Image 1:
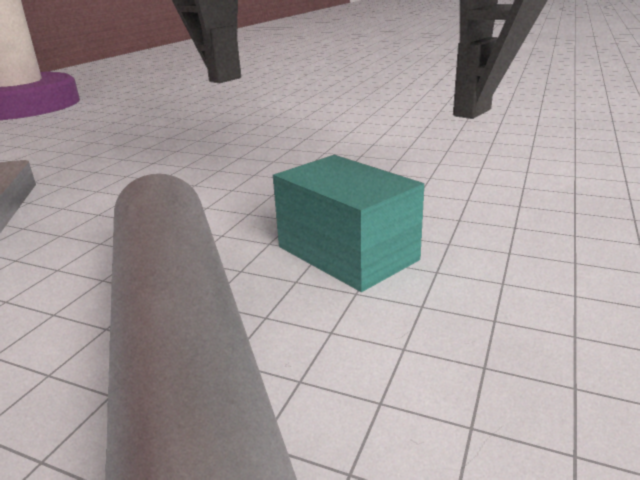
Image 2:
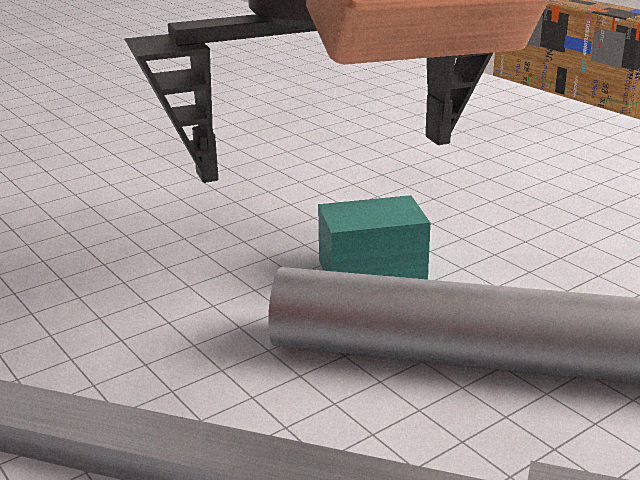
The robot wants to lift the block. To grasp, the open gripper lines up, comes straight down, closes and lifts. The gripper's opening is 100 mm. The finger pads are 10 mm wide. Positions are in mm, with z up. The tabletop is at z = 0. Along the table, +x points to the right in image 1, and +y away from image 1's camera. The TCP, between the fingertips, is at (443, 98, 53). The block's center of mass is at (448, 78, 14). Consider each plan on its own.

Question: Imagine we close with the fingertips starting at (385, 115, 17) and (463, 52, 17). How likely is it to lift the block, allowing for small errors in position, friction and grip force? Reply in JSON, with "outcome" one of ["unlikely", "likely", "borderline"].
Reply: {"outcome": "borderline"}

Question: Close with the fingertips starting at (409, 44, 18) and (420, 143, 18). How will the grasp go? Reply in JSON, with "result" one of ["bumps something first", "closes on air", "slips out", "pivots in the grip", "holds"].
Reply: {"result": "bumps something first"}

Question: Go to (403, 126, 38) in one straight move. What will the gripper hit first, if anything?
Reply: Nothing

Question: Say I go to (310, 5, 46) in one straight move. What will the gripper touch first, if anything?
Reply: Nothing

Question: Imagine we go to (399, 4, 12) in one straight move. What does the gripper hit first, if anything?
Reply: The solid steel rod
